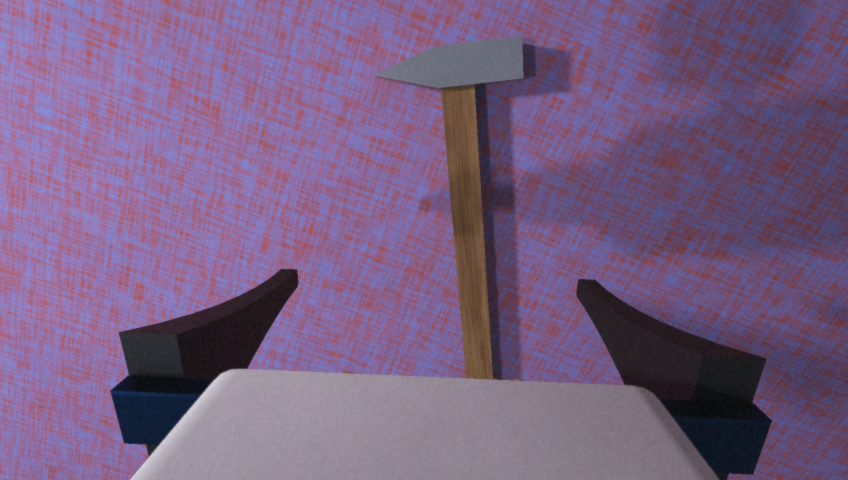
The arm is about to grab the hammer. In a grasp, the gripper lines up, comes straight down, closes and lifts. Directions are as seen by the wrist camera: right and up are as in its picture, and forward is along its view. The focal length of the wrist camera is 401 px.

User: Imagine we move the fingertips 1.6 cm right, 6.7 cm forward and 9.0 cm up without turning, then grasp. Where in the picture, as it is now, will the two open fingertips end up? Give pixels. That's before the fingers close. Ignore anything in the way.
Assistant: (362, 106) and (558, 110)

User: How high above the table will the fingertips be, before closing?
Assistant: 0.8 cm

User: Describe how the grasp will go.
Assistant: It's held firmly, and lifts cleanly.

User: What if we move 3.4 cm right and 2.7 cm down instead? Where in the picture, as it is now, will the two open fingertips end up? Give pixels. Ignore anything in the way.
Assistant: (382, 343) and (663, 355)

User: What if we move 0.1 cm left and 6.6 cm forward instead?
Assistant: (332, 266) and (529, 272)

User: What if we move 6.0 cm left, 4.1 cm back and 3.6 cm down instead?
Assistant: (52, 410) and (424, 427)

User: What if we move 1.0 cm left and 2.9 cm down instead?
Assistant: (271, 350) and (550, 362)

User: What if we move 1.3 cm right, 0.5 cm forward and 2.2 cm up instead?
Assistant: (332, 222) and (604, 230)

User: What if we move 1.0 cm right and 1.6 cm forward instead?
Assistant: (332, 273) and (585, 282)

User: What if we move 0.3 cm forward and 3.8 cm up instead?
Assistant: (300, 181) and (574, 188)
